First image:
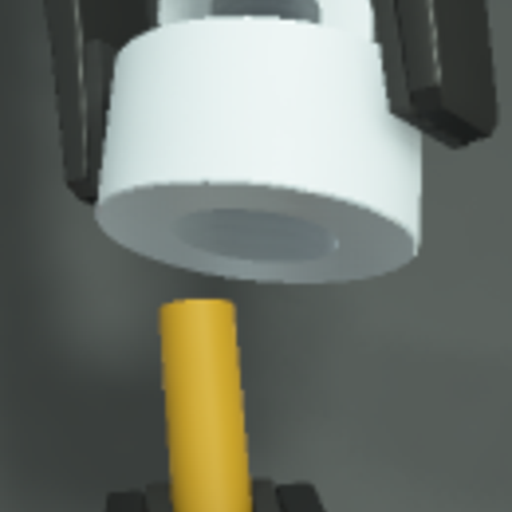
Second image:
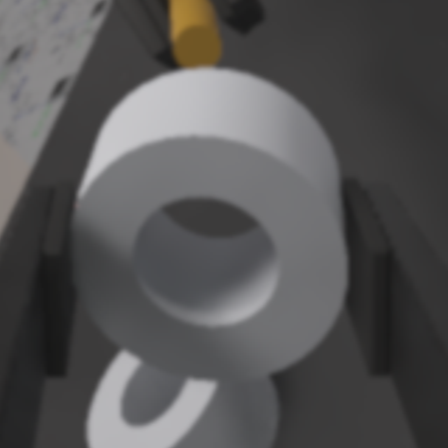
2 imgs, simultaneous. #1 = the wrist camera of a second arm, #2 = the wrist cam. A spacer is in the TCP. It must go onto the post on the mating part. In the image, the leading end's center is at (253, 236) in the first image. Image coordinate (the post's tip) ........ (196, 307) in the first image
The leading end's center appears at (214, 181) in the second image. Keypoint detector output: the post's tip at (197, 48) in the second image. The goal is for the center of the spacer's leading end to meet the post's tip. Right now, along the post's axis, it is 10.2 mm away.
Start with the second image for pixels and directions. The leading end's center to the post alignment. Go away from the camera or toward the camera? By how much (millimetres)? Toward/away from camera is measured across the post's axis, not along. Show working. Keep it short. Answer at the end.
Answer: The second image: leading end at (214, 181), post at (197, 48)
The first image: leading end at (253, 236), post at (196, 307)
Let g be the gap along the axis, d the offset away from the second image's camera, and s the offset to the right in the second image
s ≈ -0.3 mm
In the second image it looks 18.1 mm out along the axis: 0.31 g + 0.95 d = 18.1
In the first image it looks 6.9 mm out along the axis: 0.98 g - 0.19 d - 0.09 s = 6.9
Solving: g = 10.1 mm, d = 15.8 mm
Answer: Toward, 15.8 mm
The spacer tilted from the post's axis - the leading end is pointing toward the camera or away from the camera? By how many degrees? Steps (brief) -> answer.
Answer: If it were straight, the spacer would be seen about 25° from end-on
It's seen about 32° from end-on
Its back end leans 32 - 25 = 7° away from the camera, so its leading end points toward the camera
Answer: Toward, 7 degrees
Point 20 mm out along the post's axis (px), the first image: (179, 109)
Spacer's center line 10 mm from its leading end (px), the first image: (260, 148)
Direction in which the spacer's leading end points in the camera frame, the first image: [-0.14, 0.89, -0.44]
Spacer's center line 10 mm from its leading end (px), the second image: (209, 224)
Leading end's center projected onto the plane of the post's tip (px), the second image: (210, 151)
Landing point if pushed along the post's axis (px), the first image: (263, 333)
